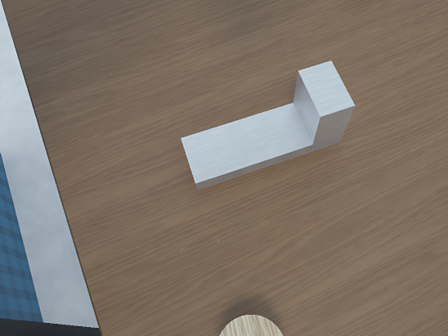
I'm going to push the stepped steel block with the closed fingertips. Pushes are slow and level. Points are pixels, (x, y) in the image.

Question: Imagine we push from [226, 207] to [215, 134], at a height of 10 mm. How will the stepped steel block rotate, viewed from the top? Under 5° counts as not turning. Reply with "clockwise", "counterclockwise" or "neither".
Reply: clockwise

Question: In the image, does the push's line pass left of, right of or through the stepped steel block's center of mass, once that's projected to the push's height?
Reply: Left of it

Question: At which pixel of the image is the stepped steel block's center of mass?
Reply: [284, 126]
